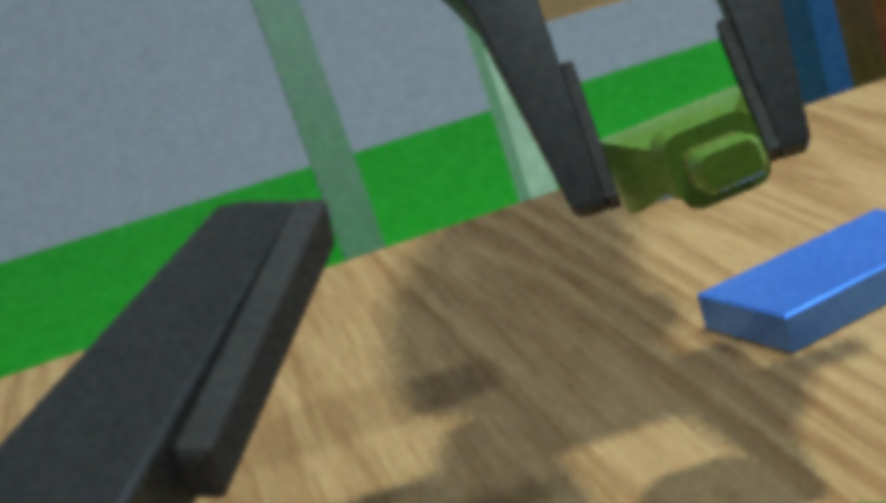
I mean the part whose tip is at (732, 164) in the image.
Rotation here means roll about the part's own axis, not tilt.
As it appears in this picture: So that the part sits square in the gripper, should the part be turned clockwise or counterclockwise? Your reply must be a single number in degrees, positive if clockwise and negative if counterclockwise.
+6
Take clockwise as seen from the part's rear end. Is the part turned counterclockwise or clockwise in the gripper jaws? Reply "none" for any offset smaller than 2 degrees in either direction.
clockwise
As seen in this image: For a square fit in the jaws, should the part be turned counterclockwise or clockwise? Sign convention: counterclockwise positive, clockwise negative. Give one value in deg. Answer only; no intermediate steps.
-6
